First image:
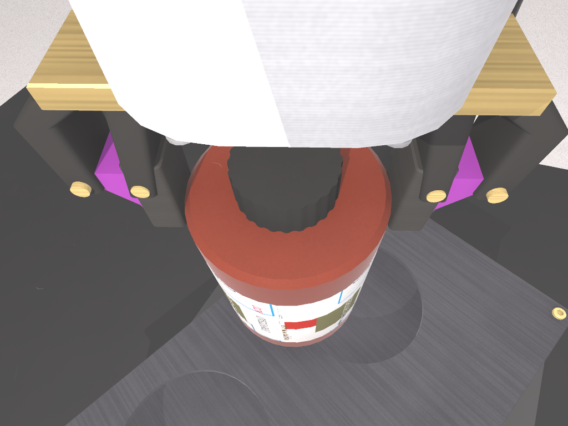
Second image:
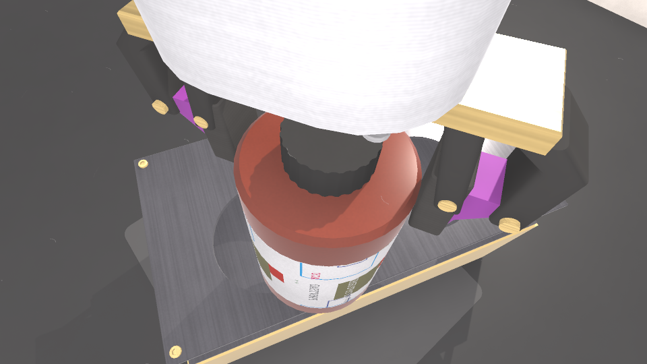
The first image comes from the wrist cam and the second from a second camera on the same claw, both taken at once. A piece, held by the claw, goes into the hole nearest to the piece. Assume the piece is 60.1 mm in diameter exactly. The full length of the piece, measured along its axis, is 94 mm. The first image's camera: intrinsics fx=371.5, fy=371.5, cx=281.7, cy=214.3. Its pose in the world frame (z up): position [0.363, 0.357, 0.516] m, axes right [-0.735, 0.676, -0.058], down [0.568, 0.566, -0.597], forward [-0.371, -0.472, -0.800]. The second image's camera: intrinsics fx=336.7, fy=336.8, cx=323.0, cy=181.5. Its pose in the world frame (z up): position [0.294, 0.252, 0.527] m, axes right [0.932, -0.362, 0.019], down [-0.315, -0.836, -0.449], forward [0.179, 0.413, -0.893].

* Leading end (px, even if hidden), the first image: (293, 282)
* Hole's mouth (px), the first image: (355, 295)
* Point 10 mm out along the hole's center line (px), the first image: (357, 286)
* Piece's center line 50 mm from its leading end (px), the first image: (290, 236)
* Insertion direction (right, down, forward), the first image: [0.06, 0.60, 0.80]
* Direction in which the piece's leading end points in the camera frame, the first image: [0.05, 0.49, 0.87]
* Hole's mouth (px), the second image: (270, 233)
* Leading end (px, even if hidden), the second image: (318, 253)
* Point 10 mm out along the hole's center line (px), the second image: (267, 228)
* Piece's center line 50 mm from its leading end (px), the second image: (323, 206)
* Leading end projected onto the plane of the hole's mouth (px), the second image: (317, 258)
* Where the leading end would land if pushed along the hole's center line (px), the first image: (293, 291)
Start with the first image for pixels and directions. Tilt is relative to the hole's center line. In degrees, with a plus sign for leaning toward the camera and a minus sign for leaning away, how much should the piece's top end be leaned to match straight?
-7°
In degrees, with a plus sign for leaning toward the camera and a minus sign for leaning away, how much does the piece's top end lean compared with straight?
+7°
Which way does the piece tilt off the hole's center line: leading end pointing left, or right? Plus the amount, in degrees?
Left, 1°
